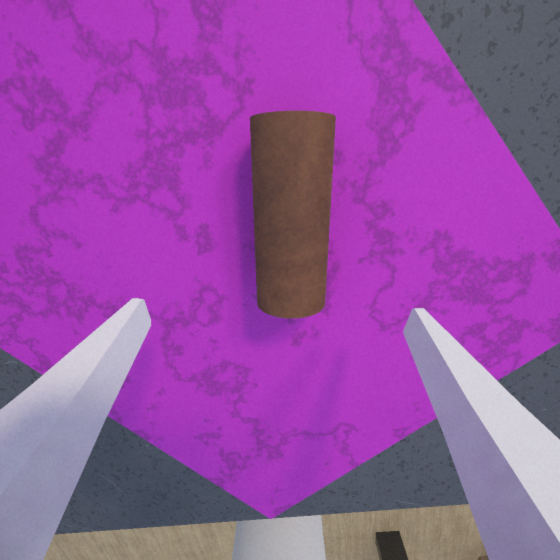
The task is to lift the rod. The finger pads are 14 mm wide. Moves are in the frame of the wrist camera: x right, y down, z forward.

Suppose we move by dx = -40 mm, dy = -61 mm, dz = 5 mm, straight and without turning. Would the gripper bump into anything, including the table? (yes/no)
yes
